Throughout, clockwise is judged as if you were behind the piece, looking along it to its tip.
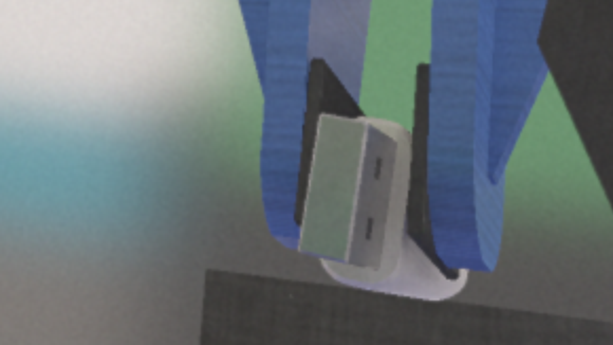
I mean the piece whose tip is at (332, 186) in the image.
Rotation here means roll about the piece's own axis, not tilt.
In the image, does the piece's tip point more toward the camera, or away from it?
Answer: toward
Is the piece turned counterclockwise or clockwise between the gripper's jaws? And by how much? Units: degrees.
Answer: counterclockwise, 6 deg
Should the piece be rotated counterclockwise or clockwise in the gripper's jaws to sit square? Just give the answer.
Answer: clockwise
